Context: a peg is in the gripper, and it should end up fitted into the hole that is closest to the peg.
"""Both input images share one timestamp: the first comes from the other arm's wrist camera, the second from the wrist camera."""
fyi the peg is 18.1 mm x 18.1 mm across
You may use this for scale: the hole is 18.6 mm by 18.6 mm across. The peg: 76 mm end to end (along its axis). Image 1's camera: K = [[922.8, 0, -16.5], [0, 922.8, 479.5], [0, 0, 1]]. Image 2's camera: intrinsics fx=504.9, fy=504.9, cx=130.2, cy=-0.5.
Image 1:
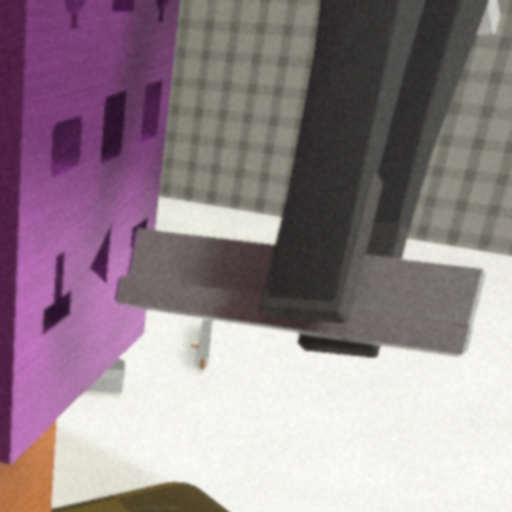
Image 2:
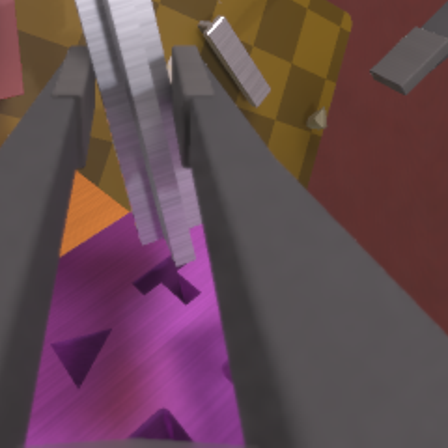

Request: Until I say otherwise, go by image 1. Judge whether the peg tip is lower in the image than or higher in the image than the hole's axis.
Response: Higher

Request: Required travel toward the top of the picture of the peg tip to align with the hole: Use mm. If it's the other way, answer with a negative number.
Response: -8

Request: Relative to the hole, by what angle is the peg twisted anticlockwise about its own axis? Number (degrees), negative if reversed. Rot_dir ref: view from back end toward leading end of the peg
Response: -21.3

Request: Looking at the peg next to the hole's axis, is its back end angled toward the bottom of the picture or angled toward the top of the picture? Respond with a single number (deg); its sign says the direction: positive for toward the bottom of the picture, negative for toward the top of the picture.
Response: -1.1

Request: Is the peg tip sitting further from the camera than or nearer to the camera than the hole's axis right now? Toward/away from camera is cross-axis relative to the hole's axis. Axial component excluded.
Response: Nearer
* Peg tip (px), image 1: (130, 267)
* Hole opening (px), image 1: (58, 289)
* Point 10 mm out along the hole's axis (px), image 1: (95, 296)
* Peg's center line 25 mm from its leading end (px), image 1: (233, 281)
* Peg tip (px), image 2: (176, 243)
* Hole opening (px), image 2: (173, 281)
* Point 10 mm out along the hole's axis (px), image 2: (166, 252)
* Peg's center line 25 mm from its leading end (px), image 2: (156, 163)
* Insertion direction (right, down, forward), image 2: [0.24, 0.95, 0.21]
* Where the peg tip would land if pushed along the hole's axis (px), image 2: (191, 298)
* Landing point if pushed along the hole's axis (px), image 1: (60, 256)
